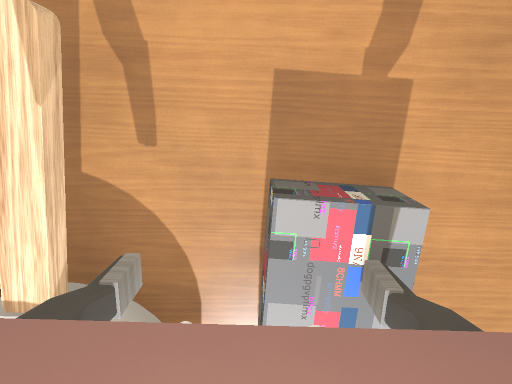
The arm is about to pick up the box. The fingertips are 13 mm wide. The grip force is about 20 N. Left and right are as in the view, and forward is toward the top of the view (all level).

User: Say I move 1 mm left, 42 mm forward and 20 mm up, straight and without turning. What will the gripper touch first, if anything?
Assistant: Nothing

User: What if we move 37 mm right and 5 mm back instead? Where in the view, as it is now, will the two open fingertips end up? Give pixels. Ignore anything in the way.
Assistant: (225, 280) and (444, 286)

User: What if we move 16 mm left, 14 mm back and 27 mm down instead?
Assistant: (131, 268) and (313, 273)

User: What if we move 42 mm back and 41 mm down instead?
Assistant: (172, 299) and (334, 303)
